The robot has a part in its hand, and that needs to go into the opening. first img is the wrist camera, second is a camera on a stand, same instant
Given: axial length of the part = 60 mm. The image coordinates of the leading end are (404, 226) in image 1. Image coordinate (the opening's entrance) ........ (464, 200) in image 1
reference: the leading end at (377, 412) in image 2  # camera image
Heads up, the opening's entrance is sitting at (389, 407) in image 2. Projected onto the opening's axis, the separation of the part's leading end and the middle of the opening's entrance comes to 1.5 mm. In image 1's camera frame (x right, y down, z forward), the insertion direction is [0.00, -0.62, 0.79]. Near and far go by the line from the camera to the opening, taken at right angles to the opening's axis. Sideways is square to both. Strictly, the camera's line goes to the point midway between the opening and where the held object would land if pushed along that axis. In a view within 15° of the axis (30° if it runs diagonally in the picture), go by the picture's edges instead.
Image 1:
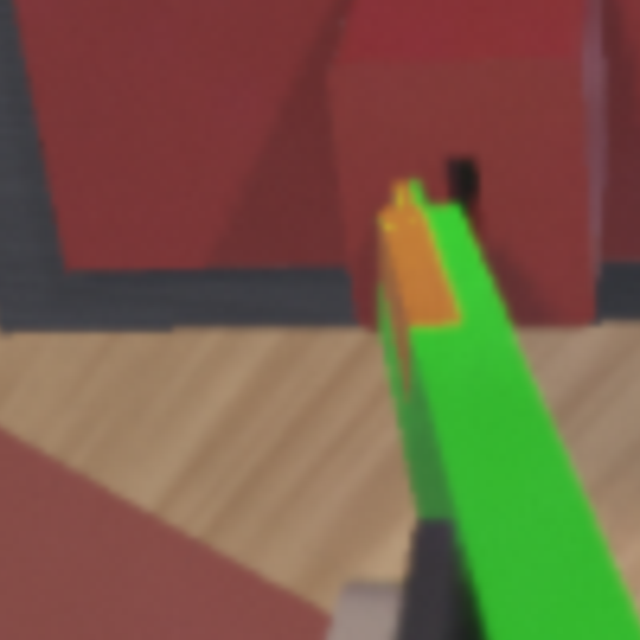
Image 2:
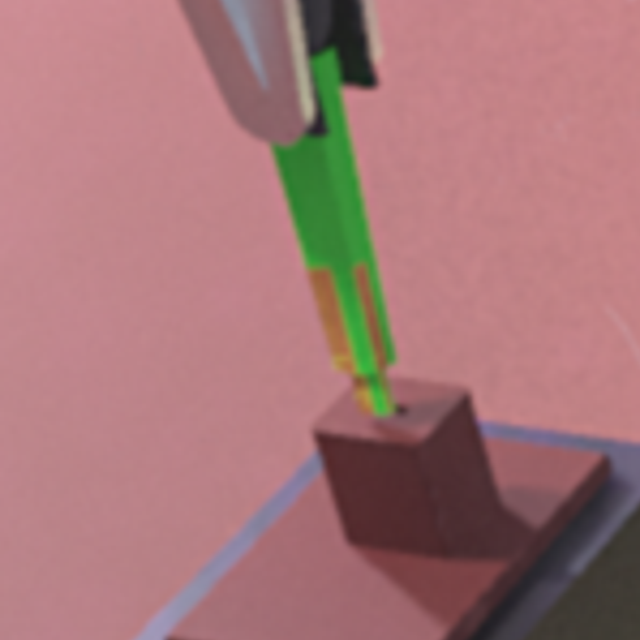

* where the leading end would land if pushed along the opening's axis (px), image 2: (380, 422)

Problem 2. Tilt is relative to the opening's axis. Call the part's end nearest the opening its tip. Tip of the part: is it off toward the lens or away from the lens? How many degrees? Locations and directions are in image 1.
Away from the lens, 11.6°

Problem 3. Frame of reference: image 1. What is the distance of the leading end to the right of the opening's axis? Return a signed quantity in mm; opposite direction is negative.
-3

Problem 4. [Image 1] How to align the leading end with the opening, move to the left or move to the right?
right
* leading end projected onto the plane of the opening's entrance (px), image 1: (407, 210)
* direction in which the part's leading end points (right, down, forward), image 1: [-0.23, -0.48, 0.85]
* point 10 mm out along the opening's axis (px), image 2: (370, 342)
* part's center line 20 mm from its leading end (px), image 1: (459, 409)

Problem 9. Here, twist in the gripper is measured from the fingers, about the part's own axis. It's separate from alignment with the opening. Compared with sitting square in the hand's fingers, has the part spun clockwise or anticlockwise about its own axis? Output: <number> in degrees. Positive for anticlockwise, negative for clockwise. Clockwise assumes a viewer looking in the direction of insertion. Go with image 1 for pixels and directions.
-3.4

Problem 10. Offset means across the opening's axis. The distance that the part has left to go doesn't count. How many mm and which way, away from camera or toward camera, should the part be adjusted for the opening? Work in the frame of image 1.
1 mm toward the camera.

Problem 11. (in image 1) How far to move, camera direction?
1 mm toward the camera.
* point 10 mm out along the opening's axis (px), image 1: (446, 313)

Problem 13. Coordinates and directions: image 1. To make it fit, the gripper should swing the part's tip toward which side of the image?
Right

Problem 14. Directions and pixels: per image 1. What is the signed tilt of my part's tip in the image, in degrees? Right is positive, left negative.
-11.2°

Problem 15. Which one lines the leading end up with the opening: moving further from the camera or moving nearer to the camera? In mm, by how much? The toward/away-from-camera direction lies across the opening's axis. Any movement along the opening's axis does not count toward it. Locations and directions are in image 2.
3 mm further
